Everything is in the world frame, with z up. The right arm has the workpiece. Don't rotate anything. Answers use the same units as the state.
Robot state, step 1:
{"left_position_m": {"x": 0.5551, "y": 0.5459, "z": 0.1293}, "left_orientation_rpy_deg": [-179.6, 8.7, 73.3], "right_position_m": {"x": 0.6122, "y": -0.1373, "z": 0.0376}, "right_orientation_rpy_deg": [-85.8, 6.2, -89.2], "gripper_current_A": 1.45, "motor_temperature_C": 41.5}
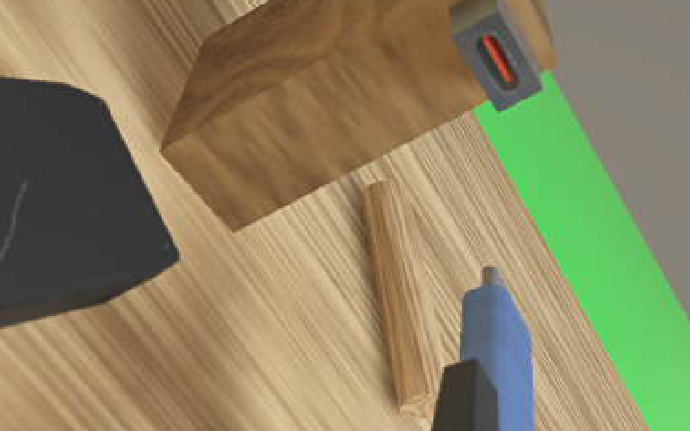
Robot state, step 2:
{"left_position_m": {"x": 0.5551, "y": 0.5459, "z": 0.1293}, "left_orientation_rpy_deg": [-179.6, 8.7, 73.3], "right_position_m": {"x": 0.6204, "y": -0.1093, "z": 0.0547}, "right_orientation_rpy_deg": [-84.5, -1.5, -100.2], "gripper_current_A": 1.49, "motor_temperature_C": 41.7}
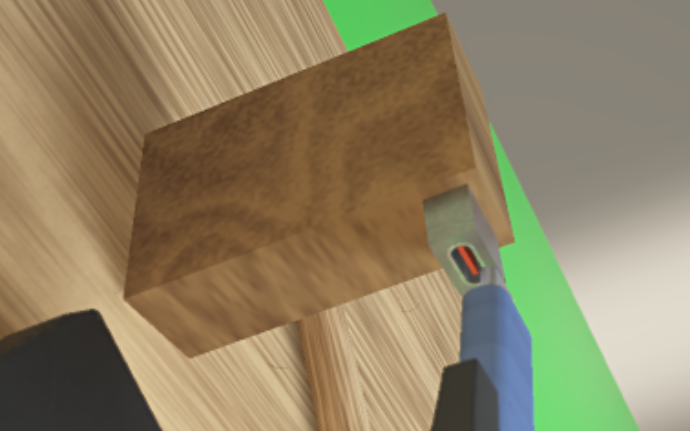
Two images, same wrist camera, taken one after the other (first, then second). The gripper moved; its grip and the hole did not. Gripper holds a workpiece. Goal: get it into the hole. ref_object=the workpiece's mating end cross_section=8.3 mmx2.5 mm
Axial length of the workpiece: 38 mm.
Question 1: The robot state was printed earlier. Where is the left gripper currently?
{"x": 0.5551, "y": 0.5459, "z": 0.1293}
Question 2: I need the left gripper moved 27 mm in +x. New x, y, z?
{"x": 0.5821, "y": 0.5459, "z": 0.1293}
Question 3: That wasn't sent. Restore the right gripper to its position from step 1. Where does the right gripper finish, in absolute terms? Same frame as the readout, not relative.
{"x": 0.6122, "y": -0.1373, "z": 0.0376}
